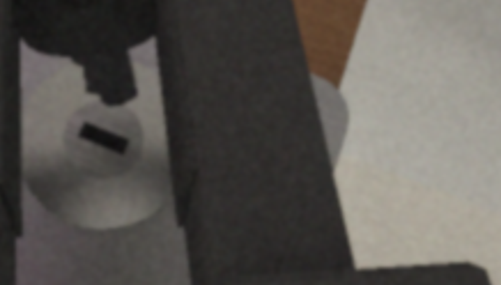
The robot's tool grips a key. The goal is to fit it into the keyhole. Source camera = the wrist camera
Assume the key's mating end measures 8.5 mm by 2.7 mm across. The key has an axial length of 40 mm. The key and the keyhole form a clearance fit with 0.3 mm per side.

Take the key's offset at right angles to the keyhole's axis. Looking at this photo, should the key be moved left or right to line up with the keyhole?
It should be moved left.
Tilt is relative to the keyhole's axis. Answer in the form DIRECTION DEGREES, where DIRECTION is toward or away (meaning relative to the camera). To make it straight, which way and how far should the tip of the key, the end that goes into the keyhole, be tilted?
away 3
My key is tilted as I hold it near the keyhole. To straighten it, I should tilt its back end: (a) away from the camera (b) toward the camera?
b
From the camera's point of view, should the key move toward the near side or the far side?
Toward the near side.
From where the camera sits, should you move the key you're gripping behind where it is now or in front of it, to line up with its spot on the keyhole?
In front
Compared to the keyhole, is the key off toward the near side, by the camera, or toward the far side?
Toward the far side, 4 mm.
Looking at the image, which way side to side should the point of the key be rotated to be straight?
Left
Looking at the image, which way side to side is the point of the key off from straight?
Right
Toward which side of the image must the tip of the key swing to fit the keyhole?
Left
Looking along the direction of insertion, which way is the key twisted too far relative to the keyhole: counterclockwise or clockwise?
counterclockwise
